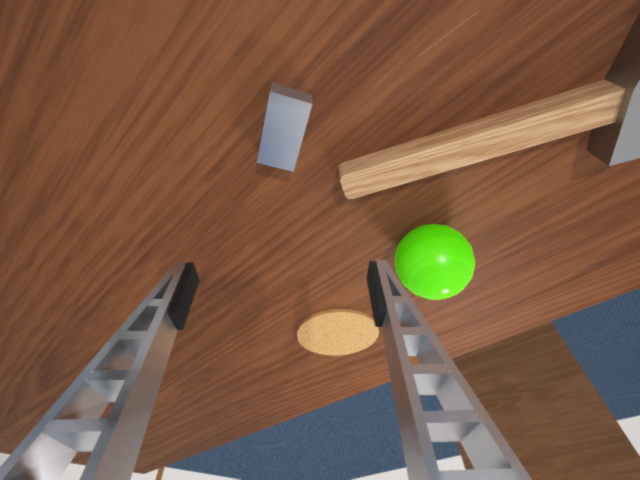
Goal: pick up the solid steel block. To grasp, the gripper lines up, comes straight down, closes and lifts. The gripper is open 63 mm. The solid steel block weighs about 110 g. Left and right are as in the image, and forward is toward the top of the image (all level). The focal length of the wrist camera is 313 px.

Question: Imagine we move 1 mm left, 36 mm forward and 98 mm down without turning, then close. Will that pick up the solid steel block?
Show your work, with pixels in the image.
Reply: Open fingertips: (225, 82) and (346, 84)
Their height above the table: 8 mm
Way in: clear.
The fingers overlap it by 7 mm from their tips.
They only catch its edge, so the first finger pushes it aside.
Answer: No.

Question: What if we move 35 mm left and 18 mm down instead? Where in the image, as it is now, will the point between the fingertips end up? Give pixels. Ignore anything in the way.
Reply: (199, 238)

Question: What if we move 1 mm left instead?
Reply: (280, 269)

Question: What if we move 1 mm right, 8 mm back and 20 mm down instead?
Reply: (290, 247)

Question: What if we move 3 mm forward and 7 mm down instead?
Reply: (282, 251)

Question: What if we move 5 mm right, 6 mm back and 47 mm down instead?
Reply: (299, 206)

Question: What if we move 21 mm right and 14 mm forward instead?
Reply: (342, 241)

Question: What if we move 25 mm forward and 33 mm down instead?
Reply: (283, 165)

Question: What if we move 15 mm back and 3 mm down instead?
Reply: (286, 288)
